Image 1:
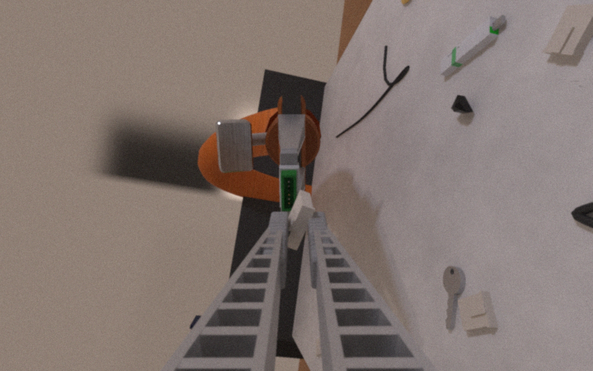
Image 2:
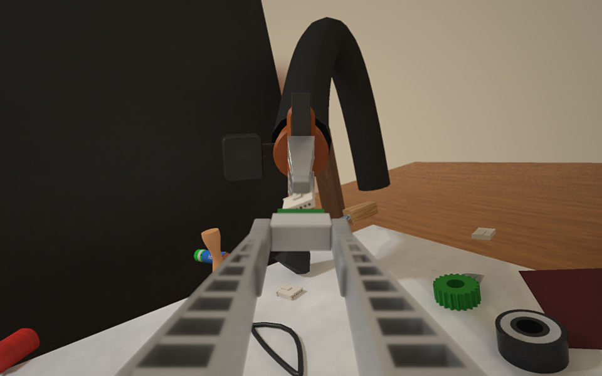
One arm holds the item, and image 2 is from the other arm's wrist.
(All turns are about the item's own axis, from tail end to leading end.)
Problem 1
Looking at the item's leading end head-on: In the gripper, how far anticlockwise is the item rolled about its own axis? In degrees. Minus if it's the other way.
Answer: +22
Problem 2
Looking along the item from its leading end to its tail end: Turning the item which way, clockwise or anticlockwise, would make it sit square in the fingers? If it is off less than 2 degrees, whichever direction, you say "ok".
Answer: Clockwise
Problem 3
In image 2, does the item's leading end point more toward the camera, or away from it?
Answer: Toward
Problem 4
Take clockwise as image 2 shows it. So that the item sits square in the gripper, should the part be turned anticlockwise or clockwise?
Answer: Clockwise
